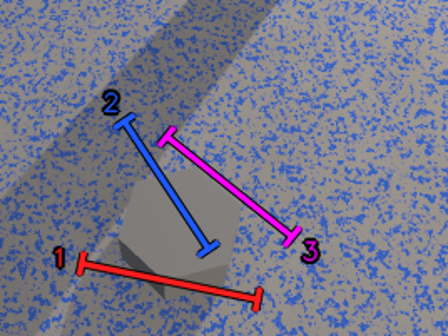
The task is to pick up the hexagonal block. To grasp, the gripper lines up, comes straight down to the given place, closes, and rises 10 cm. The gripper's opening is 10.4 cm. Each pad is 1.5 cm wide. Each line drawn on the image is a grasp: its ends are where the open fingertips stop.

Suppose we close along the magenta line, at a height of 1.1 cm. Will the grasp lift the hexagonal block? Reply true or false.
false
